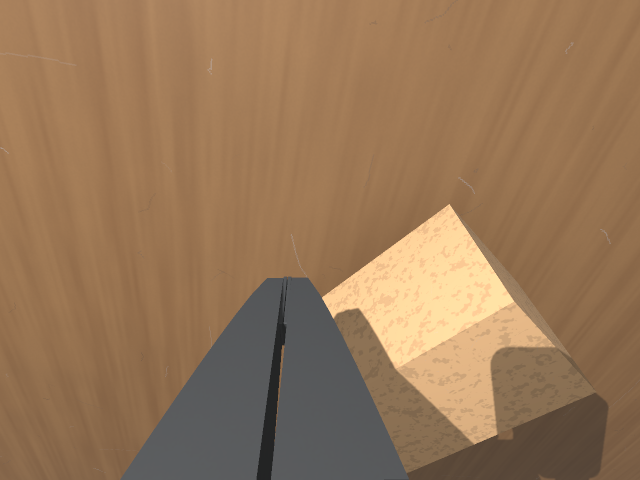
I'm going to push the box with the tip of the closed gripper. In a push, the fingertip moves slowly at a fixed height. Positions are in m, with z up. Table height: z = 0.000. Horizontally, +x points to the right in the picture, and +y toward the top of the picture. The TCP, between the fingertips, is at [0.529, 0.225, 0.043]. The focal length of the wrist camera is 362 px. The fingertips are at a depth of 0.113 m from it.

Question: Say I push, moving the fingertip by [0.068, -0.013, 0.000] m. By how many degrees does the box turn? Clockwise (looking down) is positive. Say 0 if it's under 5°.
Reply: 32

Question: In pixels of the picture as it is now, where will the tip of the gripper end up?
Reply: [496, 316]
